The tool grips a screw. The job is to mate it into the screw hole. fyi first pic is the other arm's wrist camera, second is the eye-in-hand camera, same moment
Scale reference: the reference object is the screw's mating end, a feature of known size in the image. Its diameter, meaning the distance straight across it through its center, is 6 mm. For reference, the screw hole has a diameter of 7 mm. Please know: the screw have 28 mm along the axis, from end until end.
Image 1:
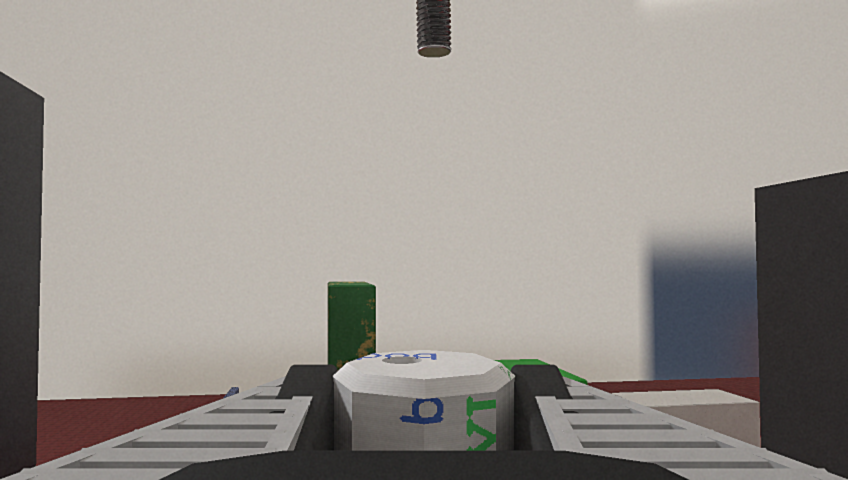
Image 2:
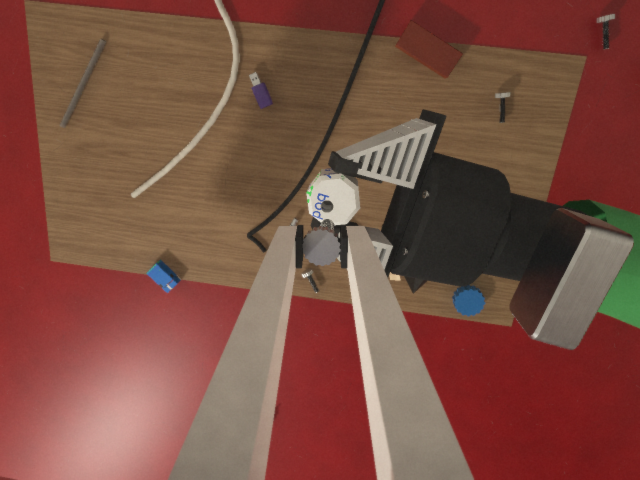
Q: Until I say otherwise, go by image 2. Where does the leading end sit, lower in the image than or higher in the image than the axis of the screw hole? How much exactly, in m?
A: 0.005 m higher

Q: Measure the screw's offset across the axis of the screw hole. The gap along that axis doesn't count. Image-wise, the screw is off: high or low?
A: High

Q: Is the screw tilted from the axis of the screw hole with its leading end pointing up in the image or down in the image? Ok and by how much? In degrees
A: 1° up

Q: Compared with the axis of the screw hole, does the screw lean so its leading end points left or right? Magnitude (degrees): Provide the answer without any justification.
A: 2° right

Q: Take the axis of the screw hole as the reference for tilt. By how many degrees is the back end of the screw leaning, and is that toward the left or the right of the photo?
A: 2°, toward the left.
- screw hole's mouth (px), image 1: (402, 360)
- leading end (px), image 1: (434, 52)
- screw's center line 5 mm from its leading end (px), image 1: (433, 23)
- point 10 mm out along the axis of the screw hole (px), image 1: (402, 301)
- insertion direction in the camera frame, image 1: [0.00, 1.00, 0.00]
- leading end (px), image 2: (327, 225)
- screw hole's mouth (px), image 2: (327, 206)
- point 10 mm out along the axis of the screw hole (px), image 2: (326, 211)
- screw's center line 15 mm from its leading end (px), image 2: (324, 236)
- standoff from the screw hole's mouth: 0.052 m
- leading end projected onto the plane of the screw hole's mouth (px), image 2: (332, 197)
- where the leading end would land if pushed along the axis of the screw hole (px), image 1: (434, 361)

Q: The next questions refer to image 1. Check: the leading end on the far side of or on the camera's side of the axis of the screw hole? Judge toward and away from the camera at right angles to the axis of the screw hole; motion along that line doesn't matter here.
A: camera's side

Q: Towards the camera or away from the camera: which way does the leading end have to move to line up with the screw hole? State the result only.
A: away
